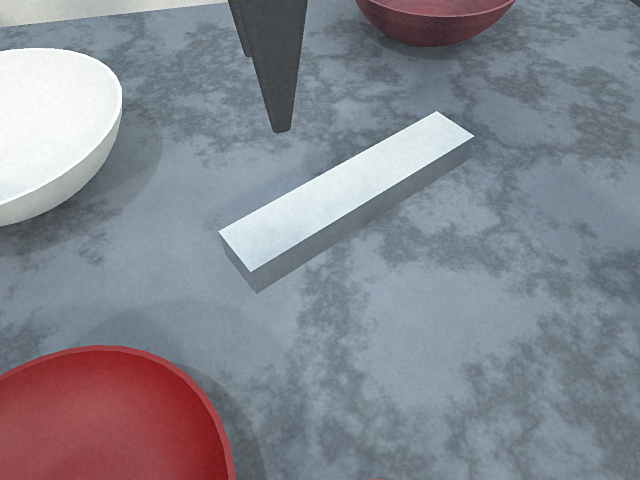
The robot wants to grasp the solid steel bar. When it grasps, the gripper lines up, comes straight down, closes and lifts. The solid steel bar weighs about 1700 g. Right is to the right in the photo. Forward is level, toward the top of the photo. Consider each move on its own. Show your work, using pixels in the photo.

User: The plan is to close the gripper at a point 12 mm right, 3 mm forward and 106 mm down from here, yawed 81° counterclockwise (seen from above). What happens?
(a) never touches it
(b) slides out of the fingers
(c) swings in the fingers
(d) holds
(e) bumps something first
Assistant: Open fingertips: [253, 218] and [343, 209]
Their height above the table: 8 mm
Way in: a finger hits the solid steel bar at [345, 187].
Answer: e

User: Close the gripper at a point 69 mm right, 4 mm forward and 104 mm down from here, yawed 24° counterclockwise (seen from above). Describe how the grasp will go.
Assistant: Open fingertips: [345, 185] and [410, 237]
Their height above the table: 10 mm
Way in: a finger hits the solid steel bar at [341, 171].
Answer: A finger hits the solid steel bar on the way in.

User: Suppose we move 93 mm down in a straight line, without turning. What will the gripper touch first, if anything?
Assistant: Path of the gripper's tip: [265, 88] to [279, 205]
Height above the table: 114 mm to 21 mm
After 87 mm, a finger hits the solid steel bar at [296, 235].
Answer: The solid steel bar

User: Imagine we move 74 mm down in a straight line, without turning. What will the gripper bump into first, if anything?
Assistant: Path of the gripper's tip: [265, 88] to [277, 185]
Height above the table: 114 mm to 41 mm
Nothing is in the way.
Answer: Nothing
